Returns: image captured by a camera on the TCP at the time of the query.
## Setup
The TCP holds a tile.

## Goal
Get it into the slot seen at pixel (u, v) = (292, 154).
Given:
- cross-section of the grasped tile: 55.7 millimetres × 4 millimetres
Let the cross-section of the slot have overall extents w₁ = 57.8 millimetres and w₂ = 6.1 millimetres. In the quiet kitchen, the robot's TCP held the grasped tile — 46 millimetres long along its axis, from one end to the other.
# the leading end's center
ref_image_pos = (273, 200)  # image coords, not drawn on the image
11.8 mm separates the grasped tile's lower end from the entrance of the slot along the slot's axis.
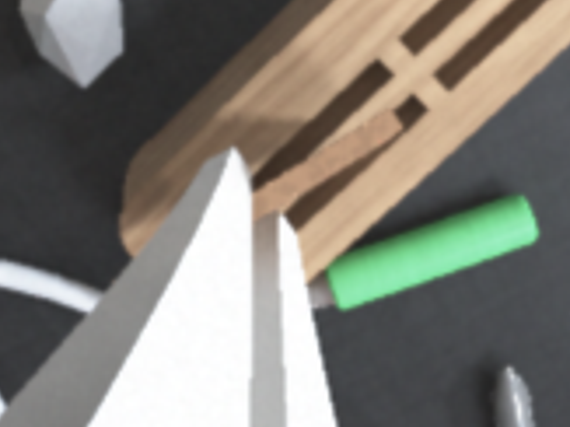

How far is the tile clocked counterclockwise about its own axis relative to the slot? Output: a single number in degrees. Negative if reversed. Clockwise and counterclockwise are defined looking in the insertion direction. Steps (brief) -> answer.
Across its leading end, its midline runs from (269, 192) to (278, 208)
Matched to the slot, that would run from (267, 193) to (280, 207)
So it's rolled about 13° clockwise
Answer: -13
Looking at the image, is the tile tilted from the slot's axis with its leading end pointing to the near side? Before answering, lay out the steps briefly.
Leading end at (273, 200)
30 mm back along its center line: (262, 203)
If it were straight, that would be at (288, 268)
The difference has a component of 61.7 px to the near side
At about 4.77 px/mm, that's 61.7 / 4.77 = 12.9 mm
Its back end leans asin(12.9 / 30) = 25° that way, so its leading end points to the far side
Answer: No
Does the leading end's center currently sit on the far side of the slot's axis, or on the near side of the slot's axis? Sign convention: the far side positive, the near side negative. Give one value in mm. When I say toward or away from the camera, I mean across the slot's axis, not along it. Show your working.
Leading end at (273, 200), slot at (292, 154)
Gap along the axis ≈ 11.8 mm
Pushed straight in, it lands at (269, 178)
Its miss has a component of 17.5 px to the far side
Scale that way ≈ 4.08 px/mm
Offset = 17.5 / 4.08 = 4.3 mm
Answer: 4.3
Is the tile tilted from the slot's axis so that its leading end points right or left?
Right
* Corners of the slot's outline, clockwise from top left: (192, 230), (377, 56), (395, 75), (212, 246)
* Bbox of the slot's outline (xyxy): [192, 56, 395, 246]
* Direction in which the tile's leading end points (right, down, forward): [0.01, 0.05, 1.00]
